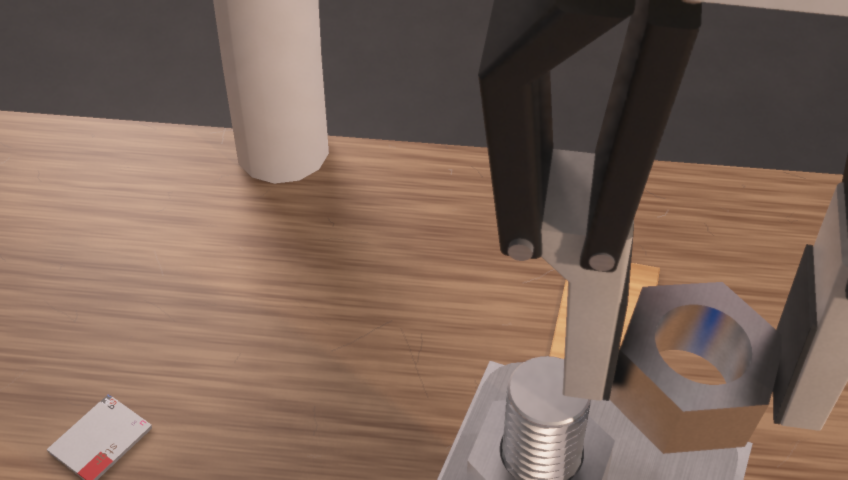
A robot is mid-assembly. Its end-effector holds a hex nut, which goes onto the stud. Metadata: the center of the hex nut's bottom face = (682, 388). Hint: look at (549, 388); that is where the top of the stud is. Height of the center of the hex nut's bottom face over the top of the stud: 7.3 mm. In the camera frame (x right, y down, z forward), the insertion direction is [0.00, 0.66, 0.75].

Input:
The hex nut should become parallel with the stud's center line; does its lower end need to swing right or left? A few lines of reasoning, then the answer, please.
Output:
Lower end at (682, 388)
10 mm back along its center line: (694, 362)
If it were straight, that would be at (690, 361)
The difference has a component of 4.8 px right
At about 4.75 px/mm, that's 4.8 / 4.75 = 1.0 mm
Its top leans asin(1.0 / 10) = 6° that way, so its lower end points left
Answer: right
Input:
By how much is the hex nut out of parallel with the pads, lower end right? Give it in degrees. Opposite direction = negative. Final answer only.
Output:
-6
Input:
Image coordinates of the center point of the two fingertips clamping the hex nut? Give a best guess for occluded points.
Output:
(691, 371)
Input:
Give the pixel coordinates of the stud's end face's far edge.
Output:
(557, 357)
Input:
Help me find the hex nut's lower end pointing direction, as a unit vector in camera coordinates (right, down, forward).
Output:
[-0.10, 0.64, 0.76]
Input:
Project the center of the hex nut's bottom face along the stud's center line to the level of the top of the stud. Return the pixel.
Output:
(677, 406)
